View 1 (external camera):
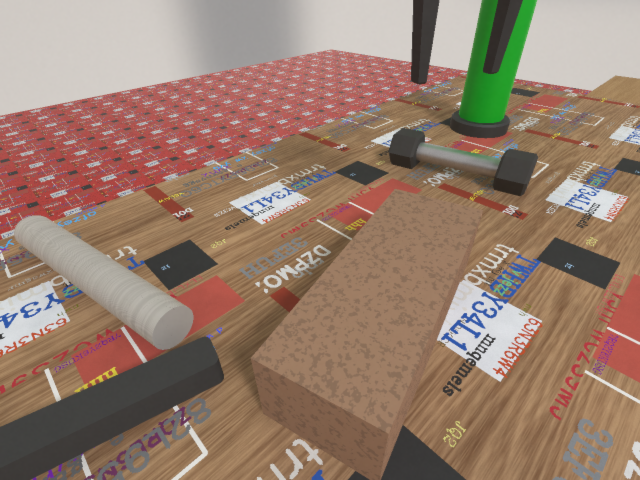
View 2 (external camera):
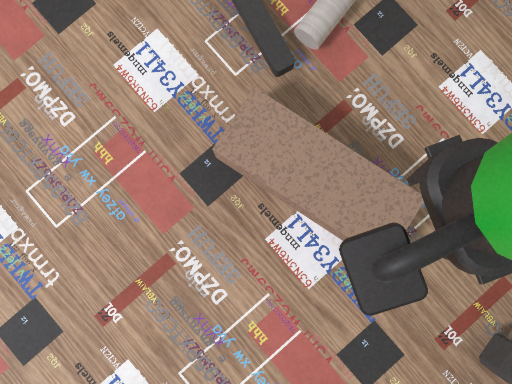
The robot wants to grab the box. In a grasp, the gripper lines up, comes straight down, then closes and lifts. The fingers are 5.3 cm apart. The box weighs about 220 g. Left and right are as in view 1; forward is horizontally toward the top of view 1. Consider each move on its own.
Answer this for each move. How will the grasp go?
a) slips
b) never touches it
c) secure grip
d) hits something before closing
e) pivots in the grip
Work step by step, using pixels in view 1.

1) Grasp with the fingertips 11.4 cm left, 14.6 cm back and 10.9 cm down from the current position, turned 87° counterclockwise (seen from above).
Open fingertips: (267, 331) and (294, 414)
Their height above the table: 4.9 cm
Way in: clear.
The fingers overlap it by 0.8 cm from their tips.
They meet a corner or a slope.
That's too steep for friction to hold.
Answer: a

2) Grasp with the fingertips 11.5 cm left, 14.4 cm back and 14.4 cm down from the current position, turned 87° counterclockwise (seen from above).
Open fingertips: (271, 364) and (296, 444)
Their height above the table: 1.4 cm
Way in: clear.
The fingers overlap it by 4.3 cm from their tips.
They meet a corner or a slope.
That's too steep for friction to hold.
Answer: a
